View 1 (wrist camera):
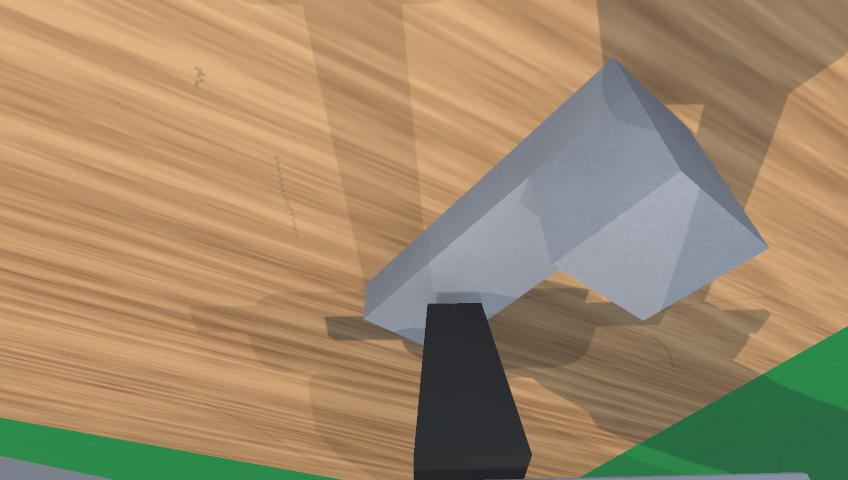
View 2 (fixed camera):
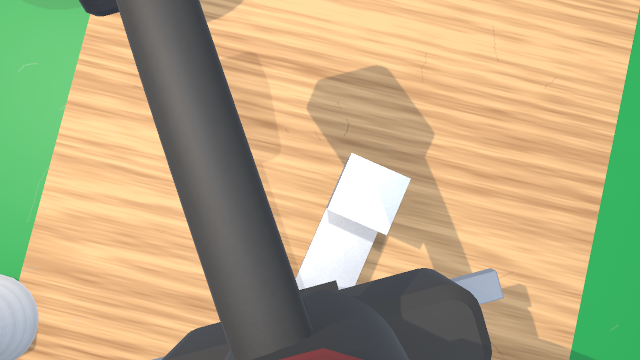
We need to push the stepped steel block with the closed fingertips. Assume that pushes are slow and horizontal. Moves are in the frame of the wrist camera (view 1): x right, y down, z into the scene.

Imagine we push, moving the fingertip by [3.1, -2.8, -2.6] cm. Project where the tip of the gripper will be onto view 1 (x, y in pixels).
[618, 188]

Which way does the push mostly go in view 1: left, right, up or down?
right

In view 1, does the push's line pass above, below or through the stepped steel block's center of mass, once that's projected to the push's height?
Through it

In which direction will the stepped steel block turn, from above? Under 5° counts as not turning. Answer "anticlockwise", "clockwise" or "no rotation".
no rotation
